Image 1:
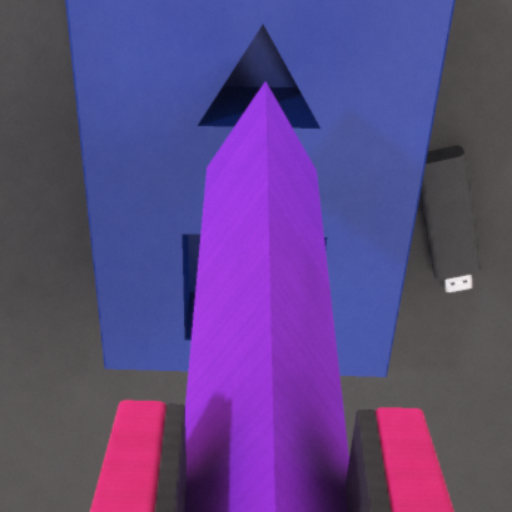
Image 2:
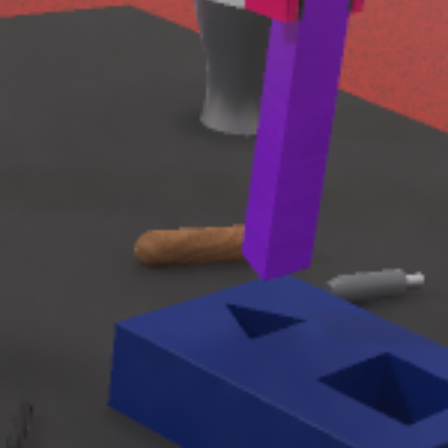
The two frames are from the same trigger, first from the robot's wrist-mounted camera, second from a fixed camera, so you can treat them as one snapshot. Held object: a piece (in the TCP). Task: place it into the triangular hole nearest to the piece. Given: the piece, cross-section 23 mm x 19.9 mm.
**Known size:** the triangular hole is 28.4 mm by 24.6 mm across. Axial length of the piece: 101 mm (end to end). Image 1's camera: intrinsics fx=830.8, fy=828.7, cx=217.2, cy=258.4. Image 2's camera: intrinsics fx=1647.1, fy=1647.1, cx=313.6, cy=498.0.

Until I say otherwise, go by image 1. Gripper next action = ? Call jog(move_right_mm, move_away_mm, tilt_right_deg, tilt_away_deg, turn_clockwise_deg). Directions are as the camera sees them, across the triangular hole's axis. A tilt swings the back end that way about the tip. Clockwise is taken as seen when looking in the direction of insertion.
jog(-0.4, -1.0, 0, 0, 0)
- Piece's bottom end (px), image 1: [262, 139]
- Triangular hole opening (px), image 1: [260, 94]
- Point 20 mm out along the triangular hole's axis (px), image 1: [260, 138]
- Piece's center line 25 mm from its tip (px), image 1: [263, 206]
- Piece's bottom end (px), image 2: [271, 268]
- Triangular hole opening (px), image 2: [260, 320]
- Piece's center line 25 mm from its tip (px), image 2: [281, 194]
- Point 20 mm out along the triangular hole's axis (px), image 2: [268, 263]
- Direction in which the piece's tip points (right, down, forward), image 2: [-0.14, 0.86, 0.49]
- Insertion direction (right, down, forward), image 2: [-0.15, 0.86, 0.49]
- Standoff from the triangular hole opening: 18.8 mm
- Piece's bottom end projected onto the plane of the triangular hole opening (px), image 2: [263, 321]
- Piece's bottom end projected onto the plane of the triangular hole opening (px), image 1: [262, 98]
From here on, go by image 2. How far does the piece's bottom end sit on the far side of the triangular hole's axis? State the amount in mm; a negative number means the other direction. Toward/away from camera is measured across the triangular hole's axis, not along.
-0.2
